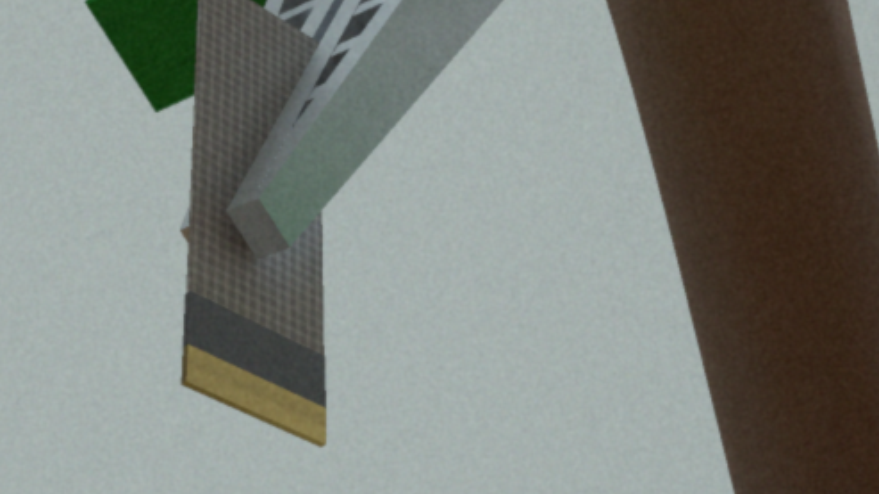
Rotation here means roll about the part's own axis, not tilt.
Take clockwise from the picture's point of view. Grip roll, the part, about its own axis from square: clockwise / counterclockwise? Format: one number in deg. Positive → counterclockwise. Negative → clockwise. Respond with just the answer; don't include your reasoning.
13
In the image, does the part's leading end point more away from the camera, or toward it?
Toward
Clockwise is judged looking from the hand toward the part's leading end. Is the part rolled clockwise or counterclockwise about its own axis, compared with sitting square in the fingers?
Clockwise
